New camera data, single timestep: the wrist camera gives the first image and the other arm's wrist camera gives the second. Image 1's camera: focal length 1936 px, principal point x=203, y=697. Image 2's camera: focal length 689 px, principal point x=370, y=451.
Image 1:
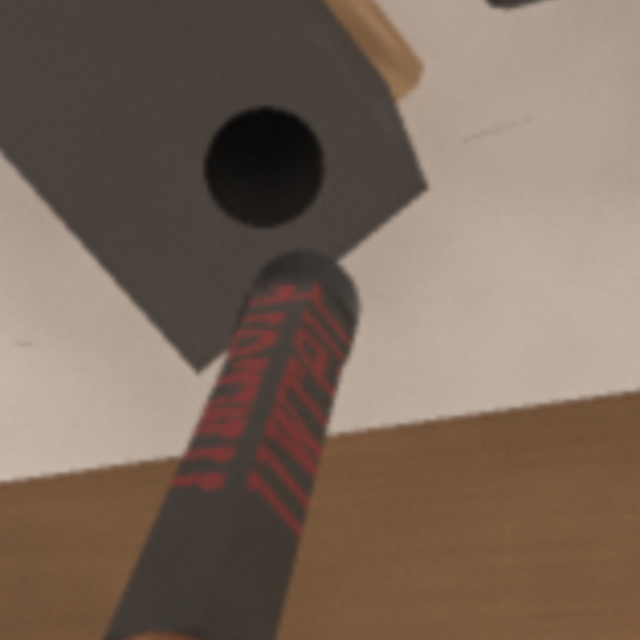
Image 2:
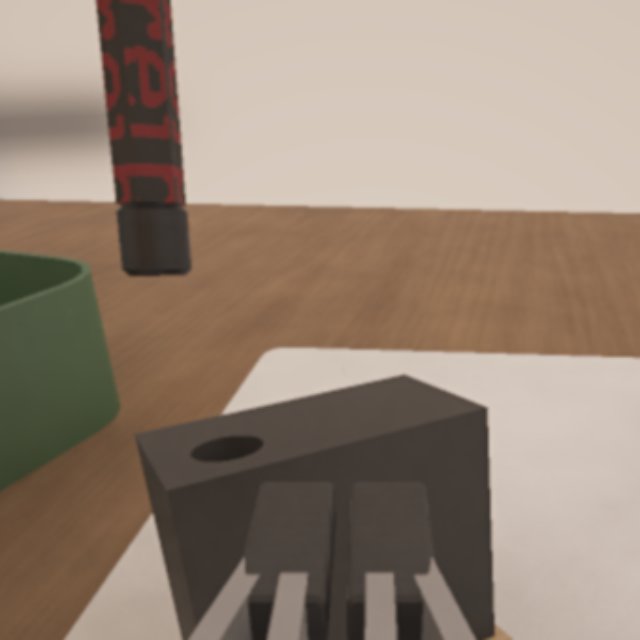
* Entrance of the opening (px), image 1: x=264, y=168
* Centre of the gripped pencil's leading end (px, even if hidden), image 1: x=304, y=305
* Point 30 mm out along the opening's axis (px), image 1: x=273, y=254
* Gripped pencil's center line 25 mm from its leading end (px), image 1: x=275, y=390
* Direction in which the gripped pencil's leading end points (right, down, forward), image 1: [0.14, -0.44, 0.89]
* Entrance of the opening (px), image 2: x=227, y=448
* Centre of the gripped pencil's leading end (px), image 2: x=158, y=276
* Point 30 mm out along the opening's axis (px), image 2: x=194, y=265
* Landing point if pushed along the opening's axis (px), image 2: x=193, y=454
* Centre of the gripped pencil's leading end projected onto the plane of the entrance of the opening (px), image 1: x=291, y=215
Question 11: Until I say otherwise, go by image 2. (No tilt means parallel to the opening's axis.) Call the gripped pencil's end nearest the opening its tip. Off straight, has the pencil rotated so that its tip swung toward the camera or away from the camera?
Toward the camera
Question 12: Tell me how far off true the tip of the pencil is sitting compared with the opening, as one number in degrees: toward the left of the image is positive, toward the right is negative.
6°
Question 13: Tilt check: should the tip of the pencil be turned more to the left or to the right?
right
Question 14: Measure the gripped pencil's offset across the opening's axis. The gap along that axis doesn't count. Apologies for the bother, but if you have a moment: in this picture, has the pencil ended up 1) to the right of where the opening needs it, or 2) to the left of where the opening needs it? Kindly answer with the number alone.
2
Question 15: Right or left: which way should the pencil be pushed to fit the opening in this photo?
It should be pushed to the right.
